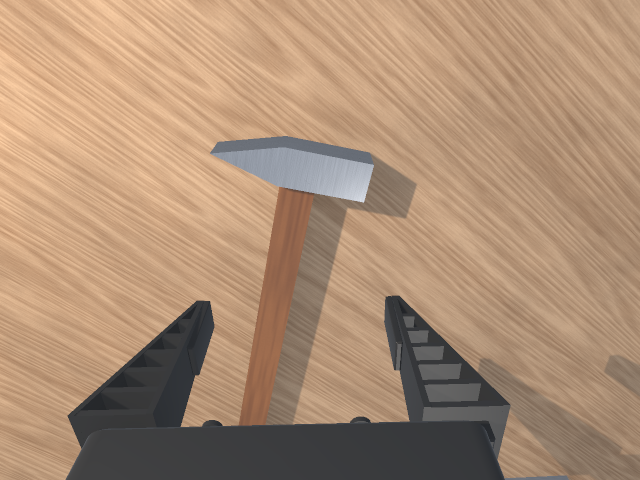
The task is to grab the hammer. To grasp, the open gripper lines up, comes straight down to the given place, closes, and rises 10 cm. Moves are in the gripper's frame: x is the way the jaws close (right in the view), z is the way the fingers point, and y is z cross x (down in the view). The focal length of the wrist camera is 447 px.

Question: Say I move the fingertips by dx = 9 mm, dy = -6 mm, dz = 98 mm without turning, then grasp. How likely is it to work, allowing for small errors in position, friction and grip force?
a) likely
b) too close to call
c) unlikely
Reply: a
